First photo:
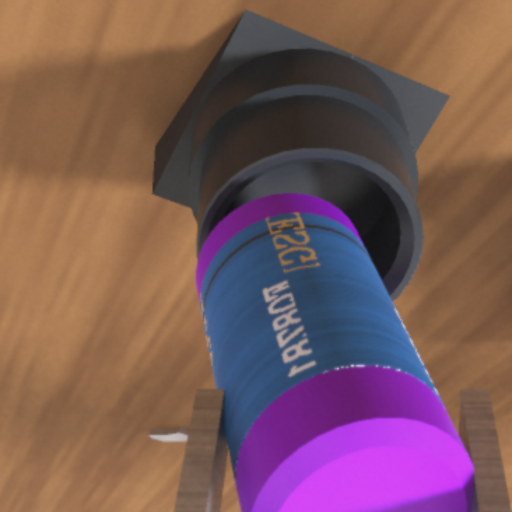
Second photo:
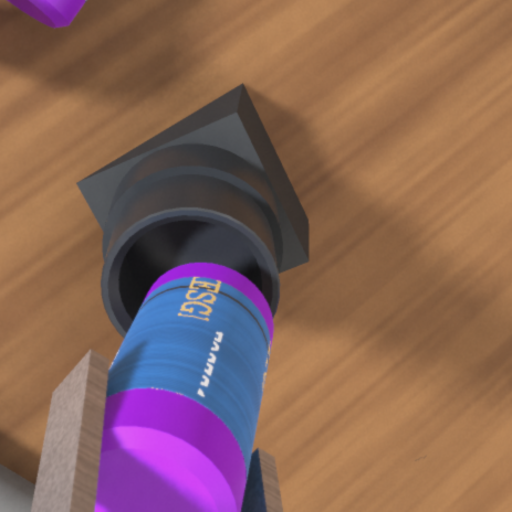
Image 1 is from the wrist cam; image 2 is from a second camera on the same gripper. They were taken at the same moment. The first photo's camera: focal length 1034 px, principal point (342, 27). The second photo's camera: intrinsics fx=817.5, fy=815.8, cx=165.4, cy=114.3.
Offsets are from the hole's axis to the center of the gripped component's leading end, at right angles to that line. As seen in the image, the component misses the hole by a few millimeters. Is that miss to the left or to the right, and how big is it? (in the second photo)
To the right, 4.1 mm

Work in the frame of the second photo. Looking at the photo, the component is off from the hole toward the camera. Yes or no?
No

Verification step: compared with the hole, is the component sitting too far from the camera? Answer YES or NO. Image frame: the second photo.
YES

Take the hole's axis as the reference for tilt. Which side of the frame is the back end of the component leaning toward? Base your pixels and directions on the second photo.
Left
